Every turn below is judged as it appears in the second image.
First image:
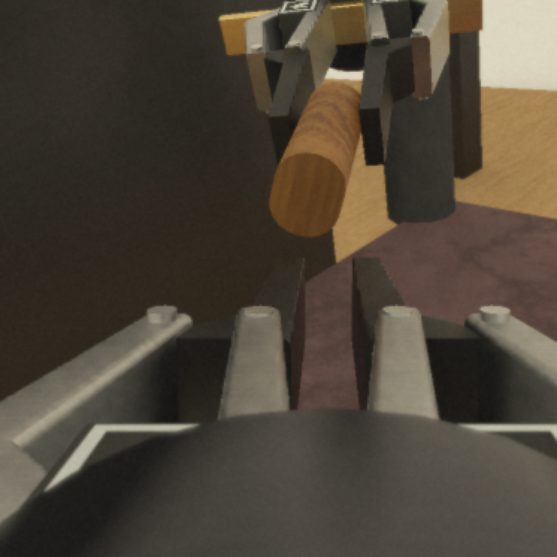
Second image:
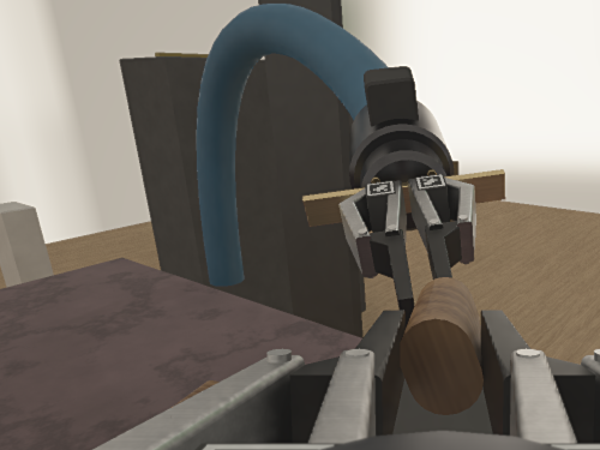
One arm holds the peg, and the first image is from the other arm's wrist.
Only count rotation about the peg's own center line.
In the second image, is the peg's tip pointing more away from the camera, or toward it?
Away
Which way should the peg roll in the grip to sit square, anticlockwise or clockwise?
Clockwise
